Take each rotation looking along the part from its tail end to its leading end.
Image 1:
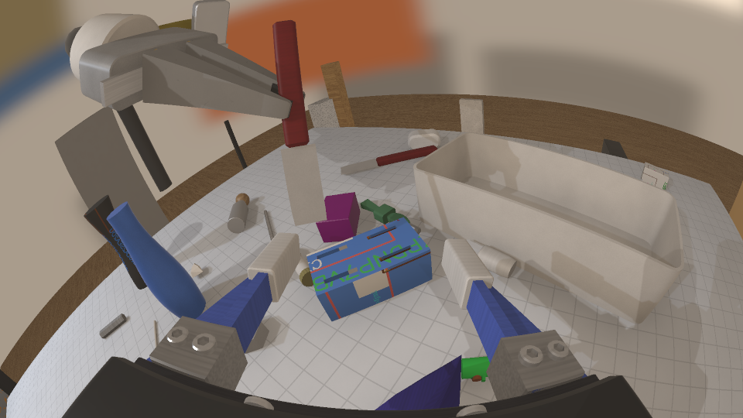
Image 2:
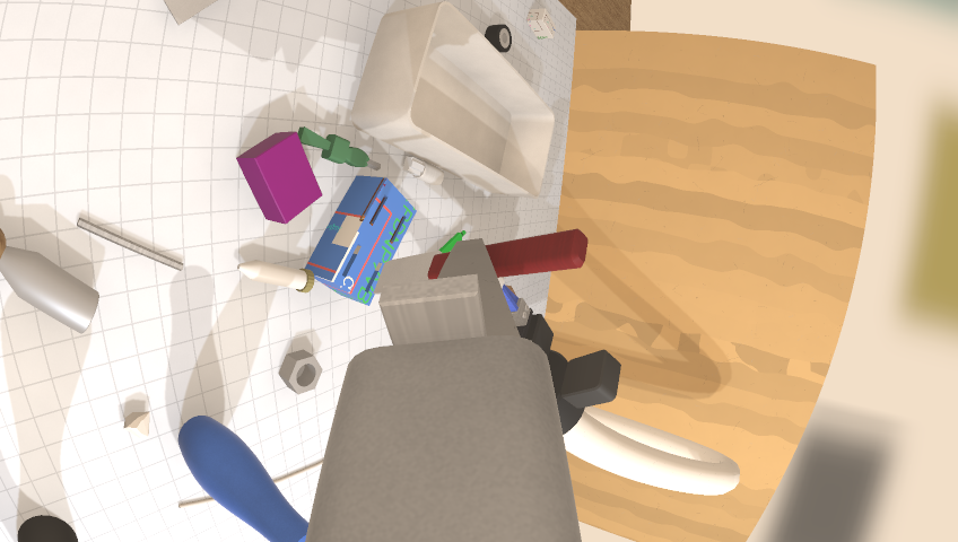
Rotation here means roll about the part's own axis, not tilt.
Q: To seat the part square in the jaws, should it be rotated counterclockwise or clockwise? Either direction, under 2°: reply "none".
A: clockwise
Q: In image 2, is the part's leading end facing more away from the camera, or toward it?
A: away
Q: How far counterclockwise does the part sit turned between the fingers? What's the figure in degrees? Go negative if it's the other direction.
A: 30
